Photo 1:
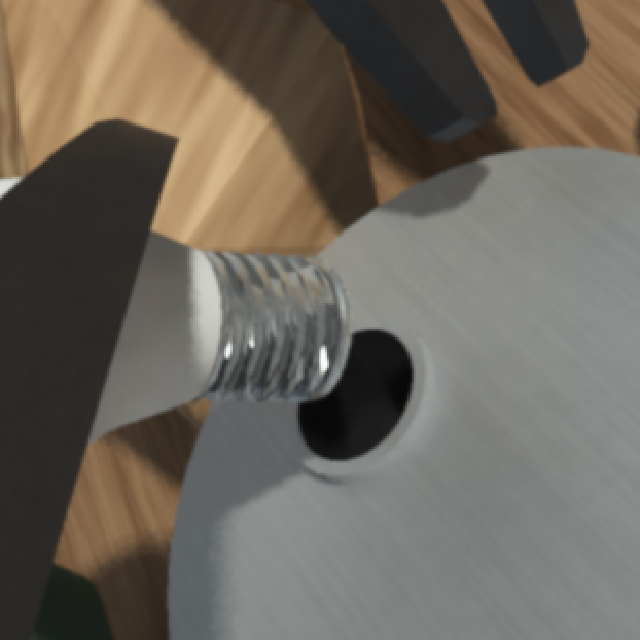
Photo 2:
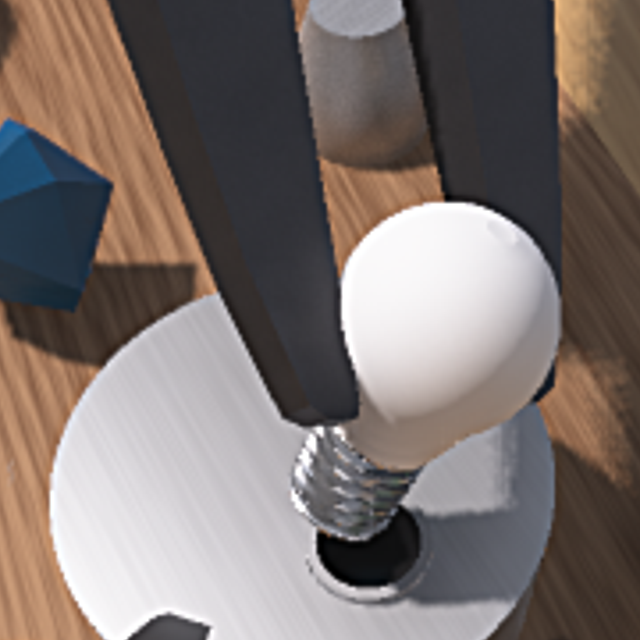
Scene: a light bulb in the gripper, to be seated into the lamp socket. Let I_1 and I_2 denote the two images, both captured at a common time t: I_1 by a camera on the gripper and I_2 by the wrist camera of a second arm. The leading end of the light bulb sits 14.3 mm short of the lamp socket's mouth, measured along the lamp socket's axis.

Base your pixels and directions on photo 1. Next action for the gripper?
Swing the light bulb's tail end 27.9° up in the image and 6.9° closer to the camera, pivoting on its leading end. Move the light bulb 3.5 mm down in the image and 2.6 mm farther from the camera. Then guide it straight in.
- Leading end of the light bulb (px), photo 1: [314, 329]
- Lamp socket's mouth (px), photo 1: [354, 393]
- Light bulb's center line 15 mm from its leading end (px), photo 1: [200, 325]
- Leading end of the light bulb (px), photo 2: [337, 498]
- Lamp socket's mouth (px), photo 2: [368, 540]
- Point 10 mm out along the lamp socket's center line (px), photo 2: [366, 511]
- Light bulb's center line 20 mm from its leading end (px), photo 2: [393, 408]
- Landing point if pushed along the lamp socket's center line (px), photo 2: [342, 542]
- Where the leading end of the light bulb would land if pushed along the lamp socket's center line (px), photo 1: [383, 378]
